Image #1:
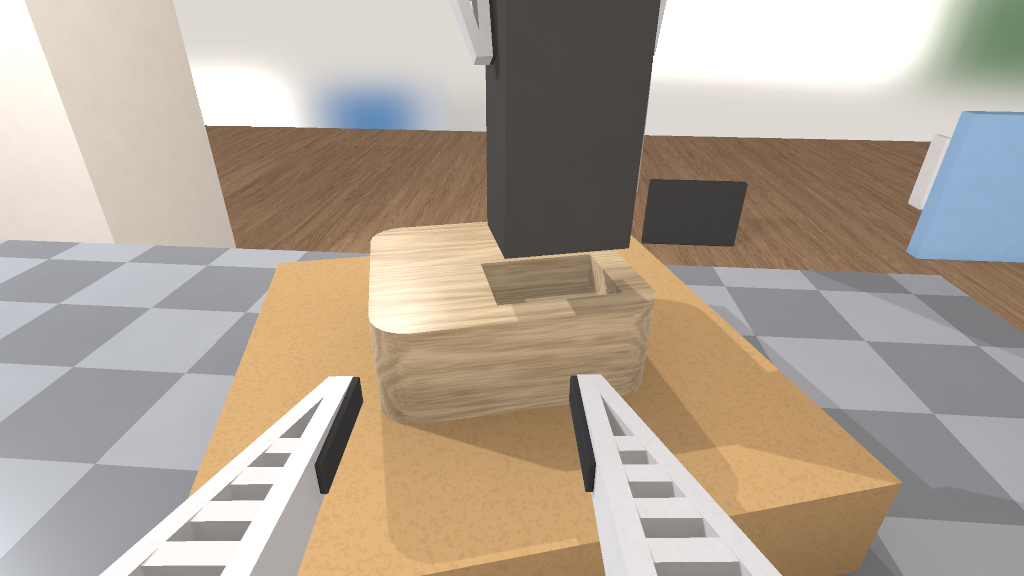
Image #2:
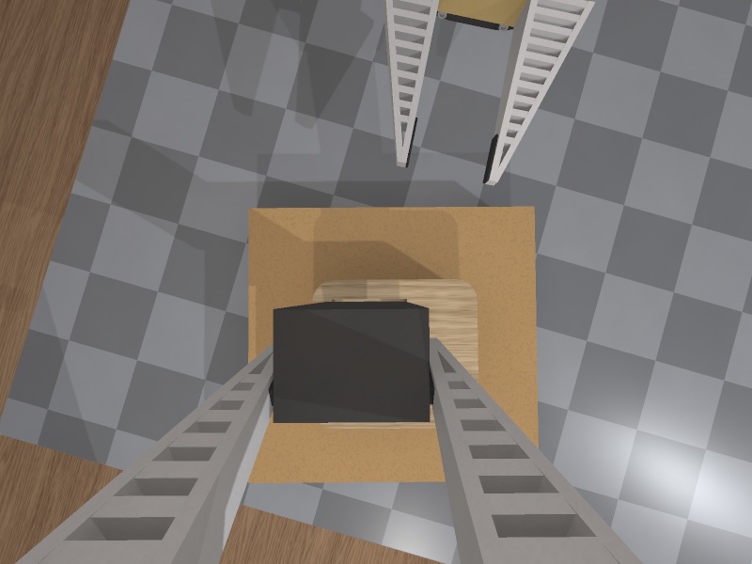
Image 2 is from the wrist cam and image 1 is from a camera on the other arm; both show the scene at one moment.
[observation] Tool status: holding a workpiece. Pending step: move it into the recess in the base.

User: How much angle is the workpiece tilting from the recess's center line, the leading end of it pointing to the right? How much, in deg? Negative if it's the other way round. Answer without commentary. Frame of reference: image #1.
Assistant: 0
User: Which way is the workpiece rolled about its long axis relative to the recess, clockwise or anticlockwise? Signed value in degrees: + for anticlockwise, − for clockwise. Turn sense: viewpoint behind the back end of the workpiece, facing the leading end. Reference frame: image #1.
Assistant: 0
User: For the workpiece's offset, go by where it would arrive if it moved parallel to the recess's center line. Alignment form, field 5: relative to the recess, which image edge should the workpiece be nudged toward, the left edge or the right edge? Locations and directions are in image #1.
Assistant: Left edge
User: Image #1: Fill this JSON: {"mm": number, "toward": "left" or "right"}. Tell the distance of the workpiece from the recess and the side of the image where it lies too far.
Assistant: {"mm": 1.4, "toward": "right"}
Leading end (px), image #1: [554, 235]
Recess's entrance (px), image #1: [548, 277]
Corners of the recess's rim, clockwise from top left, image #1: [480, 263], [590, 254], [623, 292], [497, 305]
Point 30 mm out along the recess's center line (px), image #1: [552, 192]
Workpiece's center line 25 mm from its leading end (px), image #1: [558, 160]
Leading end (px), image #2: [365, 330]
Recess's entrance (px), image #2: [369, 326]
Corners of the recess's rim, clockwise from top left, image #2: [331, 299], [407, 298], [407, 354], [332, 354]
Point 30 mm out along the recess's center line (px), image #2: [367, 333]
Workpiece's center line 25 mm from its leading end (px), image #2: [362, 337]
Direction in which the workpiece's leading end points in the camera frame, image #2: [0.00, 0.02, 1.00]
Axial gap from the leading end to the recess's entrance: 15.1 mm
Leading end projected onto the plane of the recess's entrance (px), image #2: [366, 326]
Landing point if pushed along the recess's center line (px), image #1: [552, 276]
